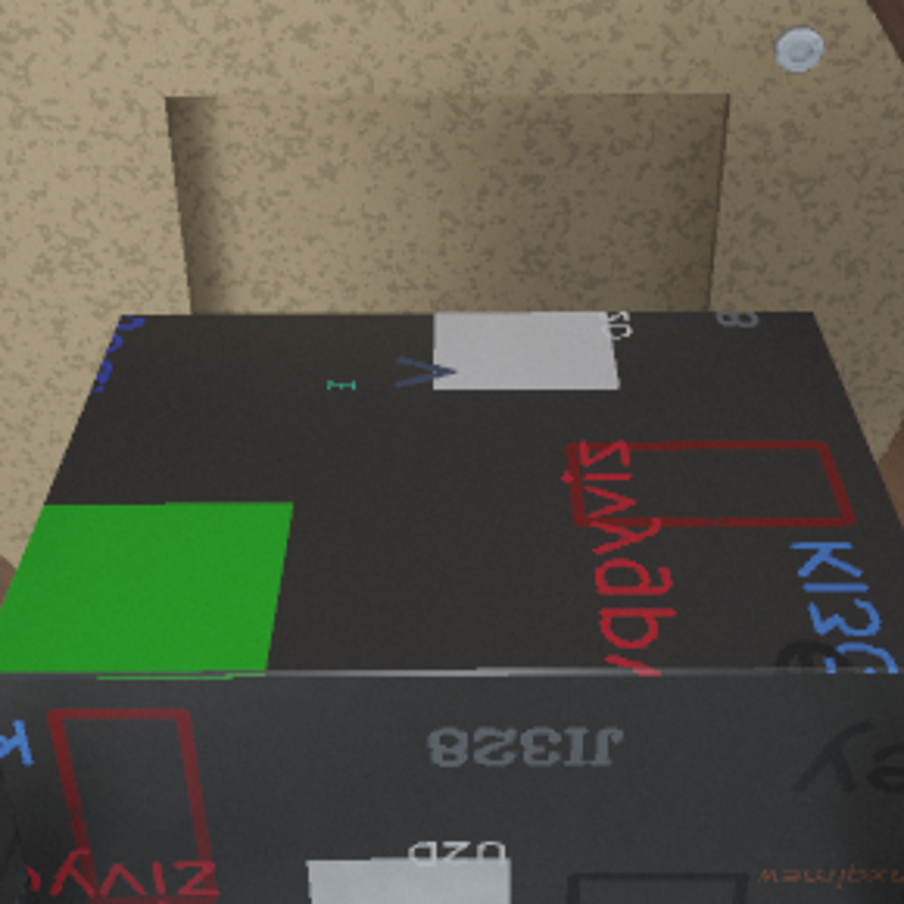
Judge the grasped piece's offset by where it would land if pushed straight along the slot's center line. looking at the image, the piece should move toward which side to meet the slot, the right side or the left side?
the left side
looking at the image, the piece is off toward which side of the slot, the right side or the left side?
the right side
